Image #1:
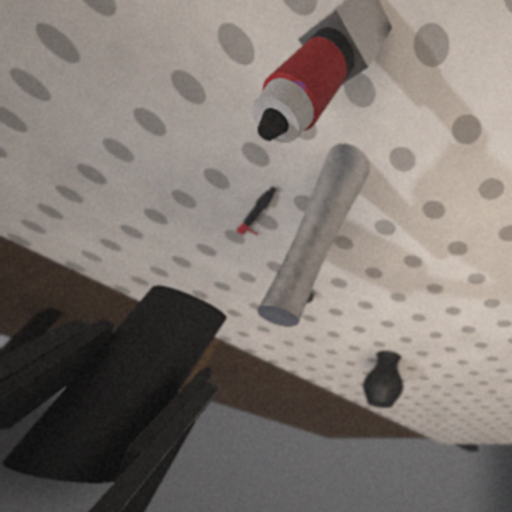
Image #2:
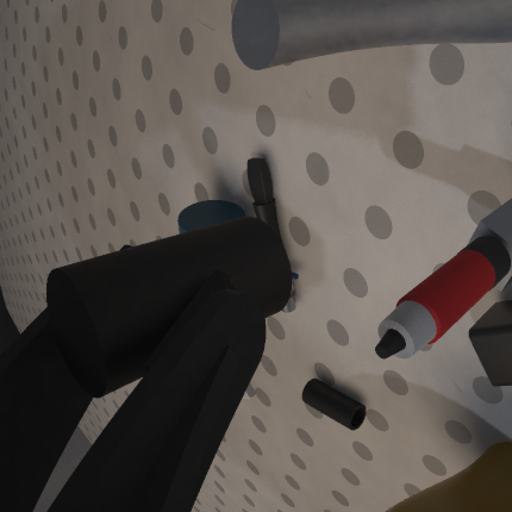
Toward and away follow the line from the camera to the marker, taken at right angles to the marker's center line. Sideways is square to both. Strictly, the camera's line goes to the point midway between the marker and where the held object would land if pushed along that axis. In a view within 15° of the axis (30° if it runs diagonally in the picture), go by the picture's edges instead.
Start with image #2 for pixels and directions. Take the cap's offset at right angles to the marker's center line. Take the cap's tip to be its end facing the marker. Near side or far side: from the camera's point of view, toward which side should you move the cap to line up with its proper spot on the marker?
Far side
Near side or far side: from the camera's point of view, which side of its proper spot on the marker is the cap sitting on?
Near side
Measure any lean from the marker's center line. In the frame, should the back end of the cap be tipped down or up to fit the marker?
down
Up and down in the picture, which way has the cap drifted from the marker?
Up
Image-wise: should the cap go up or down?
Down
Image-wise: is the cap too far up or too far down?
Too far up
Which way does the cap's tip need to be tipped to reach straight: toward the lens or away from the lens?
Toward the lens, by 9.8°.
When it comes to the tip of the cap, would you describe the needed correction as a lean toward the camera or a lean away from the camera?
Toward
